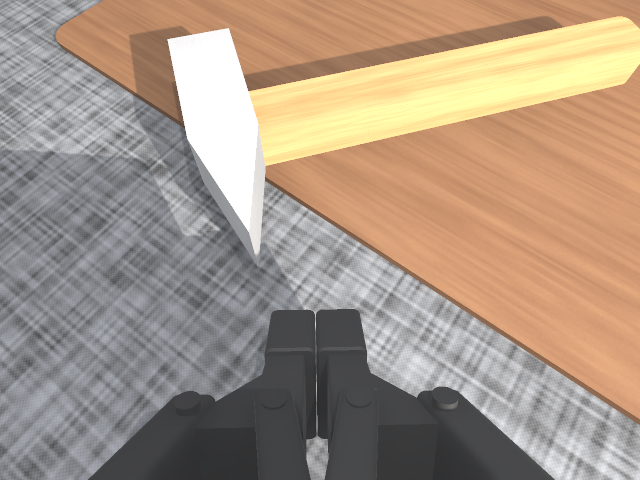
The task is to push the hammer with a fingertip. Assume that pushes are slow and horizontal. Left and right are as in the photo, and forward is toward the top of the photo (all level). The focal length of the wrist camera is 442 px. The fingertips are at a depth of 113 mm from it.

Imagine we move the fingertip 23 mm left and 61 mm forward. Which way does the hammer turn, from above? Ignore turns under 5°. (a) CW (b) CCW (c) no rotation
a

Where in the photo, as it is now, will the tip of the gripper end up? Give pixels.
(245, 162)

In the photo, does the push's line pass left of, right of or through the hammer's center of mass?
Left of it

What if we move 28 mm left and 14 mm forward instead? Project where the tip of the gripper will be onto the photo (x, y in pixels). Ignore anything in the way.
(213, 300)
